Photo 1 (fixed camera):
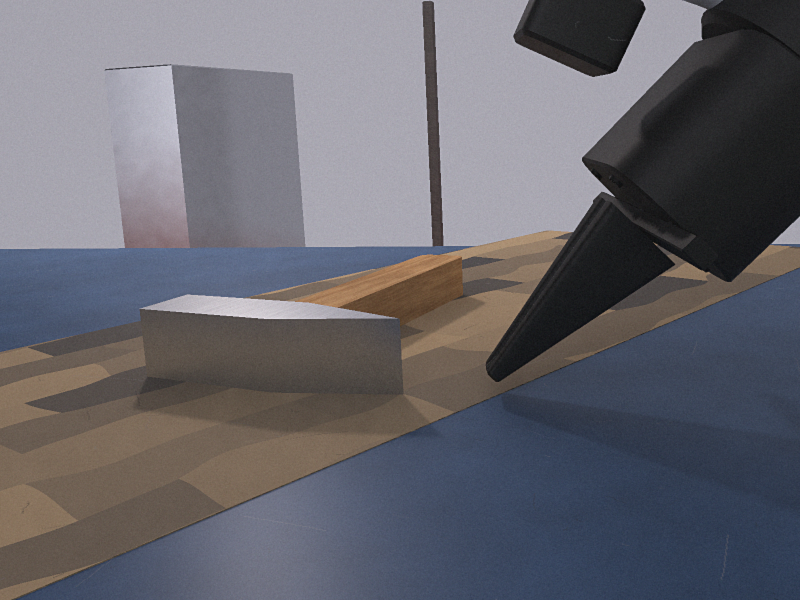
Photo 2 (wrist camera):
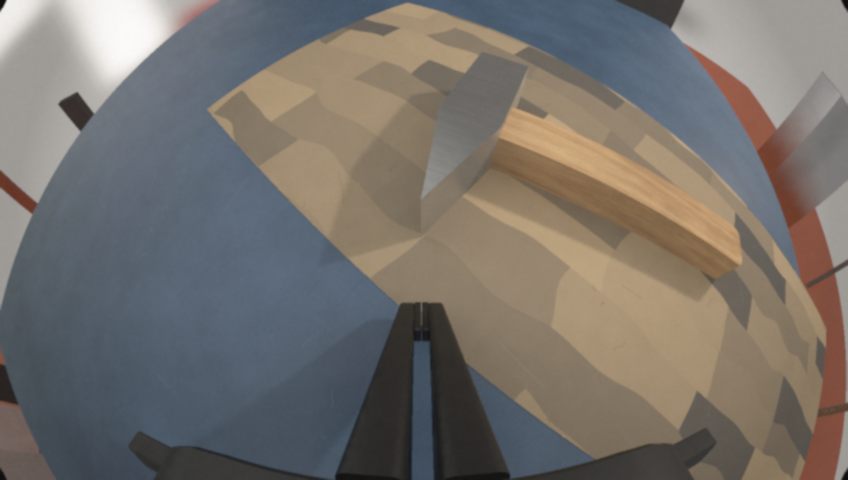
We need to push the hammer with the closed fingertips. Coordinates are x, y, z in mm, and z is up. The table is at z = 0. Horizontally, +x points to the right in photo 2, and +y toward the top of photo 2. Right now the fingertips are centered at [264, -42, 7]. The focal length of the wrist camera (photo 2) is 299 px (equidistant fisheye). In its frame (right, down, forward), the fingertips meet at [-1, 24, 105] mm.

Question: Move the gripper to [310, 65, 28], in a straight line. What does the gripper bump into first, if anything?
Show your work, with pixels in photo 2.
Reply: Path of the gripper's tip: [421, 307] to [511, 81]
Height above the table: 7 mm to 28 mm
After 48 mm, a finger hits the hammer at [449, 188].
Answer: The hammer

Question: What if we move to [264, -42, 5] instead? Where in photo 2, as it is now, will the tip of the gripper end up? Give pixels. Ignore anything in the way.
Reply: [421, 308]
